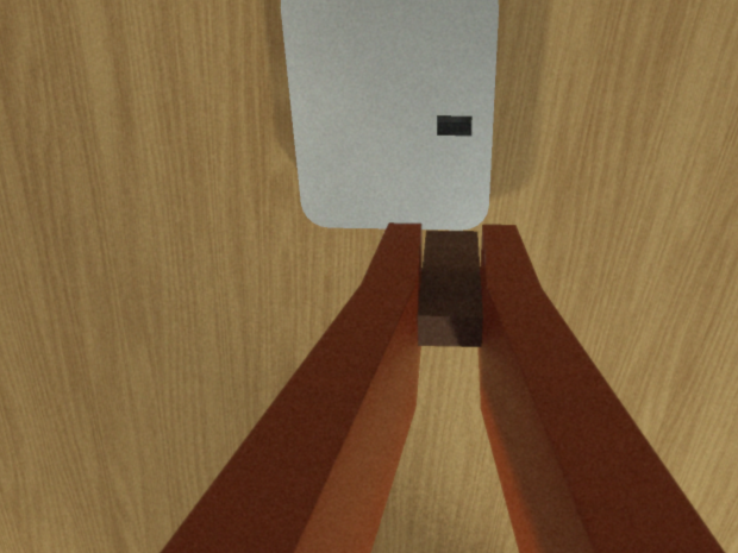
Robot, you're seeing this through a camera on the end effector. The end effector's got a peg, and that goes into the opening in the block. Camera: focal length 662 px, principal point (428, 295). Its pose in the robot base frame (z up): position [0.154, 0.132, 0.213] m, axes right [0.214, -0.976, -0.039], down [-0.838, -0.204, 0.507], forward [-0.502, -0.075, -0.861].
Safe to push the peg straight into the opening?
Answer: Yes. It's lined up and straight, so guide it straight in.
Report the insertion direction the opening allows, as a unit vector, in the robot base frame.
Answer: [0.00, 0.00, -1.00]
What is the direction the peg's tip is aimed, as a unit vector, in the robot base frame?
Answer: [0.00, 0.00, -1.00]
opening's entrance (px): (454, 125)
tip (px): (451, 243)
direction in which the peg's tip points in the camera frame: [0.04, -0.51, 0.86]
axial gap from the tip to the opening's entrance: 79.7 mm
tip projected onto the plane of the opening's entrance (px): (453, 125)
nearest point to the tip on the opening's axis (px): (452, 244)
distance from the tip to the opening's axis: 0.2 mm
